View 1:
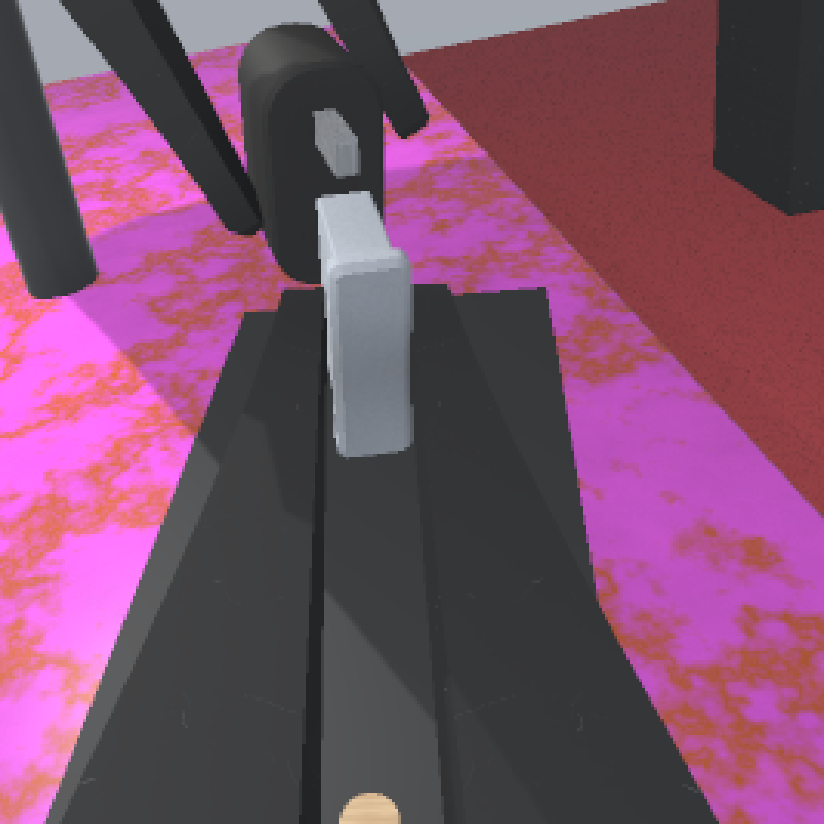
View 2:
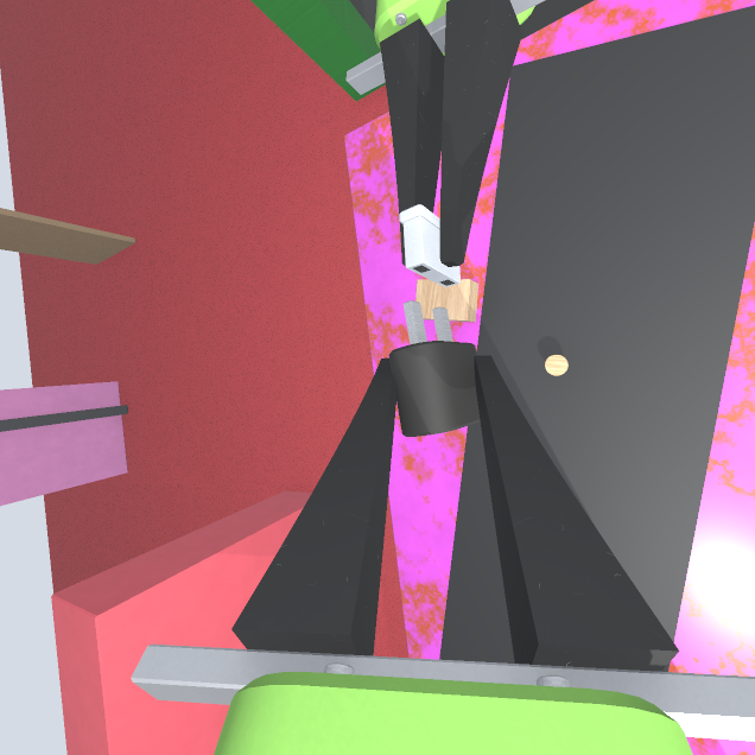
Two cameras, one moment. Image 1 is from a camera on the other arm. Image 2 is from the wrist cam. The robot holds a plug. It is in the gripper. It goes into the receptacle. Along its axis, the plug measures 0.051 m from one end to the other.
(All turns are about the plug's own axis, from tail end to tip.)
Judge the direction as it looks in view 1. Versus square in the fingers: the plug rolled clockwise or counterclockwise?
clockwise
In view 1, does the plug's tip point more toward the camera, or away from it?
toward
